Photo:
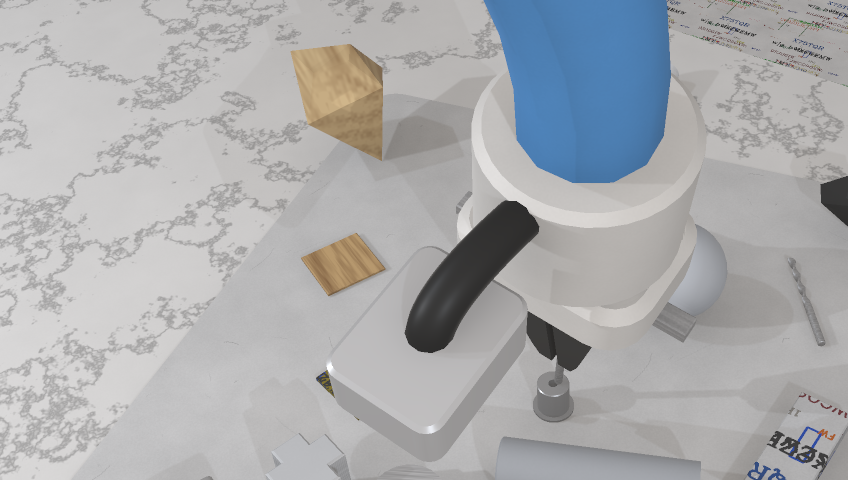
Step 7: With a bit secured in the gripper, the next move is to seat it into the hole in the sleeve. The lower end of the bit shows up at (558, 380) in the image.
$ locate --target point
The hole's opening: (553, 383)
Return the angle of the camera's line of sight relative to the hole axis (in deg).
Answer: 39
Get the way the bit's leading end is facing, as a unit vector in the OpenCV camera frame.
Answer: [0.05, 0.54, 0.84]
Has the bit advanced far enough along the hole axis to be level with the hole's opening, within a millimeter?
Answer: yes
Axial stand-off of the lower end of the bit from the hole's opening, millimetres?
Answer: 0.5 mm
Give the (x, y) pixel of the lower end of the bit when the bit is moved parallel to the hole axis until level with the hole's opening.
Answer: (558, 381)
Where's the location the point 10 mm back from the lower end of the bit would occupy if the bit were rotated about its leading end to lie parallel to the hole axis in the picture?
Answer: (558, 365)
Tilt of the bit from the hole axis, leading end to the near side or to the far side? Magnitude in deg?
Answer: 14° to the far side
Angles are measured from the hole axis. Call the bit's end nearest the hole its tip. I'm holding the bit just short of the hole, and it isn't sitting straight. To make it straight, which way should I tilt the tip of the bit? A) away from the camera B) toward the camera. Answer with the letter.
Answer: B
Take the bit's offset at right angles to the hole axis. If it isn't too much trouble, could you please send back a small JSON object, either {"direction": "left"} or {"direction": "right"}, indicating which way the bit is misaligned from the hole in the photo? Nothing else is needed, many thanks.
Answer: {"direction": "right"}
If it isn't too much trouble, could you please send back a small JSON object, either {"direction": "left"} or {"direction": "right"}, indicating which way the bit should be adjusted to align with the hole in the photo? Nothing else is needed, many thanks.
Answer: {"direction": "left"}
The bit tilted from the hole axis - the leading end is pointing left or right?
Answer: left
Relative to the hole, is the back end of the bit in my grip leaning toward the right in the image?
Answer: Yes
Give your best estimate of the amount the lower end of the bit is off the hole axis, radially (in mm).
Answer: 2.4
